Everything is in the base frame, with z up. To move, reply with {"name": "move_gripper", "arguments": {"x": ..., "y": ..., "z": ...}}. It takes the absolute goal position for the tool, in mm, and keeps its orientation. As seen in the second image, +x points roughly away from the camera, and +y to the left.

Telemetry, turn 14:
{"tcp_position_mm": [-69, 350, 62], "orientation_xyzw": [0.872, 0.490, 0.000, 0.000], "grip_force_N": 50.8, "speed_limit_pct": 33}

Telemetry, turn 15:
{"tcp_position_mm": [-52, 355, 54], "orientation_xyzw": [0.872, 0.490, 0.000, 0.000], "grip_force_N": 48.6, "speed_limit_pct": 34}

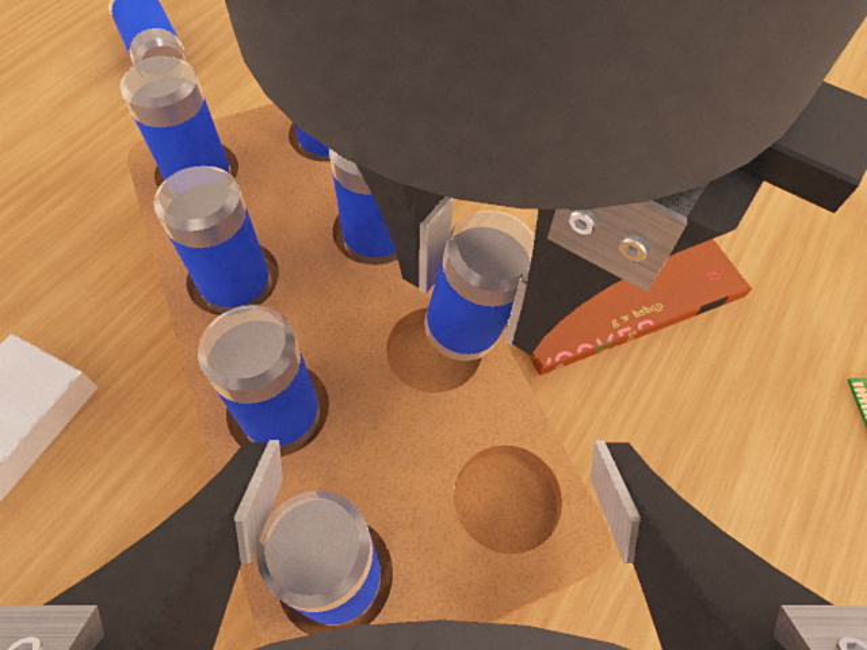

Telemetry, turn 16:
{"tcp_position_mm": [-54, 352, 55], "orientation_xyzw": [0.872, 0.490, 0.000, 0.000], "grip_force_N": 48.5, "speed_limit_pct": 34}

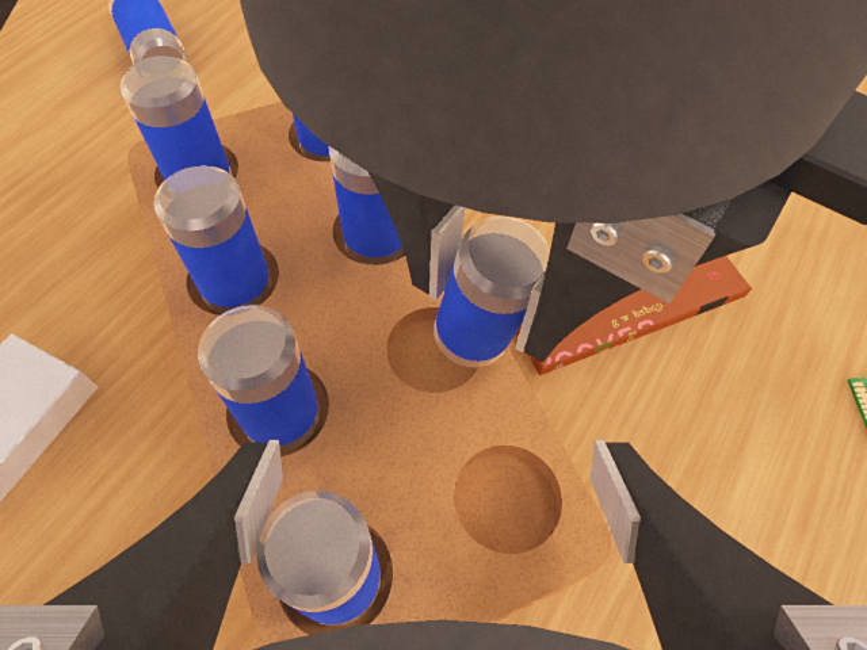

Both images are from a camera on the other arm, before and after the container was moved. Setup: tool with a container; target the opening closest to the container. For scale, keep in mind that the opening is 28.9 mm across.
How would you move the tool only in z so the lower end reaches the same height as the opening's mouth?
{"name": "move_gripper", "arguments": {"x": -54, "y": 352, "z": 50}}
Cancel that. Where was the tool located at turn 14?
[-69, 350, 62]
